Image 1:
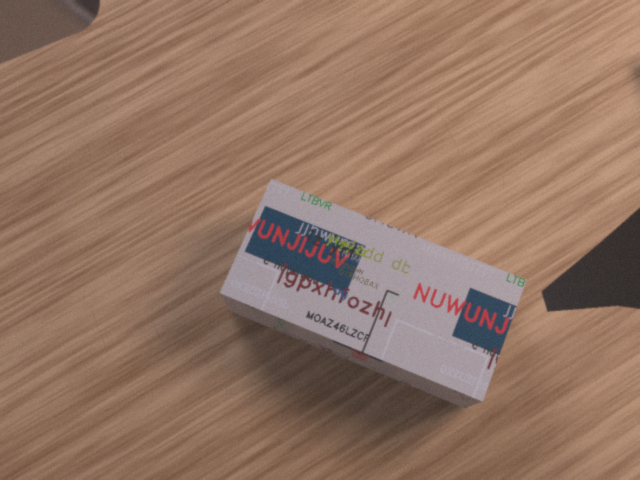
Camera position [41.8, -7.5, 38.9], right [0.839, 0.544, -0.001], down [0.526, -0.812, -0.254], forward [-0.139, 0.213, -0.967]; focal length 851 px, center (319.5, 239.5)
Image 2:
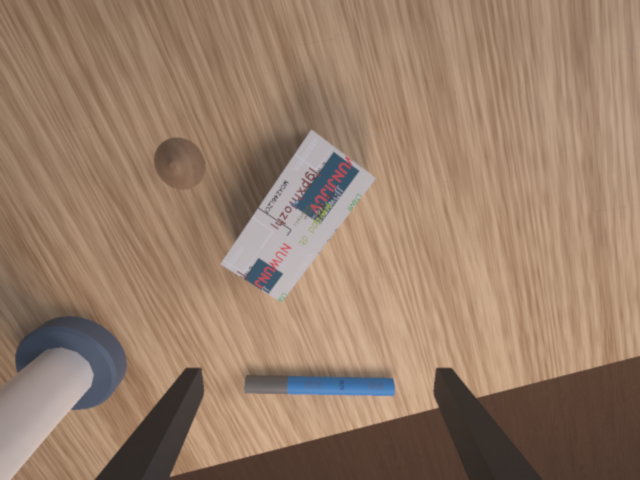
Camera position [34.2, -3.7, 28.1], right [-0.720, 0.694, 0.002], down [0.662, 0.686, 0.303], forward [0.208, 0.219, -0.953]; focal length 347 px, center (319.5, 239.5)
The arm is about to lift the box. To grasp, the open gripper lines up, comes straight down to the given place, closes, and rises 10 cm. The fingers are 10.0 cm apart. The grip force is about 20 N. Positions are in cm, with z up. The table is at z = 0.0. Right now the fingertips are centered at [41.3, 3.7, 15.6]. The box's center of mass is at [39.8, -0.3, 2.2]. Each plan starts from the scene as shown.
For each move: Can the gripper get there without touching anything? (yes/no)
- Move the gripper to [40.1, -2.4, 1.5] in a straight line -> no
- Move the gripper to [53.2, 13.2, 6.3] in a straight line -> yes
